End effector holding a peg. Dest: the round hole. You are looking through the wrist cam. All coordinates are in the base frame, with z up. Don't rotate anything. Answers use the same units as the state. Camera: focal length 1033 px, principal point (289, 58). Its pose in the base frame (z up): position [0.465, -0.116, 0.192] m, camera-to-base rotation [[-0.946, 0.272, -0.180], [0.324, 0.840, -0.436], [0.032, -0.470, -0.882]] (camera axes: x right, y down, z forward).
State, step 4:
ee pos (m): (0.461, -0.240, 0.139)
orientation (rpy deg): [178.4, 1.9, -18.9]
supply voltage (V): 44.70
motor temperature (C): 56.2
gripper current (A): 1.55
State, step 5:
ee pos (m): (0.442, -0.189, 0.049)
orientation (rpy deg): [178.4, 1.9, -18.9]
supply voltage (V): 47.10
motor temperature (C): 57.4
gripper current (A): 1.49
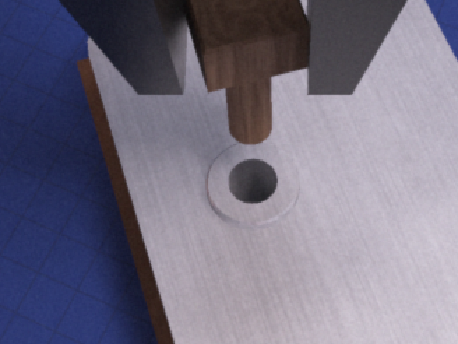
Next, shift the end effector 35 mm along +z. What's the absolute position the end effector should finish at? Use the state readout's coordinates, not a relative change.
(0.442, -0.189, 0.084)
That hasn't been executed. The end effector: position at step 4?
(0.461, -0.240, 0.139)
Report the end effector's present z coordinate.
0.049
